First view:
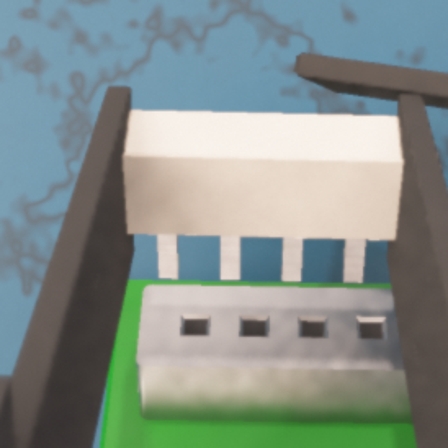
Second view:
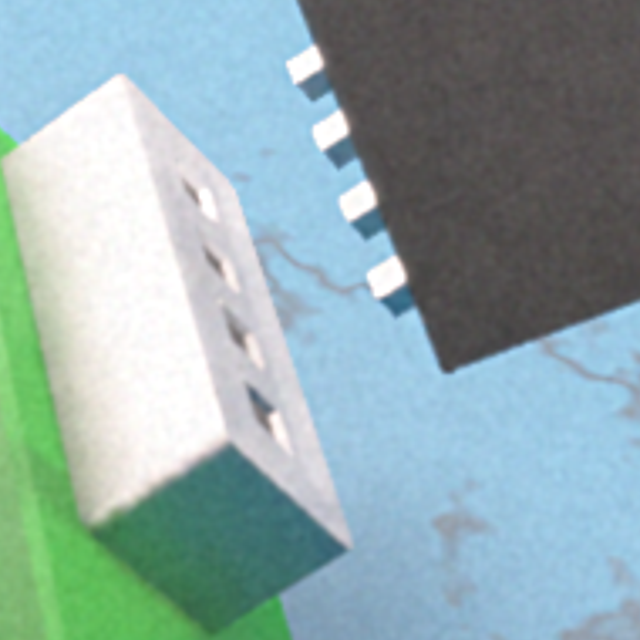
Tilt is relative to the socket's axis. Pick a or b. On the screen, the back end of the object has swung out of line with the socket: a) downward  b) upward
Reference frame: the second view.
a

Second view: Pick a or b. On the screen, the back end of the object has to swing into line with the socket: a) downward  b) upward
b

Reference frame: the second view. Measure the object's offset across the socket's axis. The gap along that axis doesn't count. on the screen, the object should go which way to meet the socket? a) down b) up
a

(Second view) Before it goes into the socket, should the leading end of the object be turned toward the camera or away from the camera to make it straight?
away

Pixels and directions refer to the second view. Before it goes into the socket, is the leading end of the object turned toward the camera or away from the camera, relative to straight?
toward

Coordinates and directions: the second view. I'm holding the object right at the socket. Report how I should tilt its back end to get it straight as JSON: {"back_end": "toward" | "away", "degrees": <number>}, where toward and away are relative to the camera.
{"back_end": "toward", "degrees": 2}

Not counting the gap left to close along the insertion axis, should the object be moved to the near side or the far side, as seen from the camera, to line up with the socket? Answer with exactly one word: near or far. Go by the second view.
near
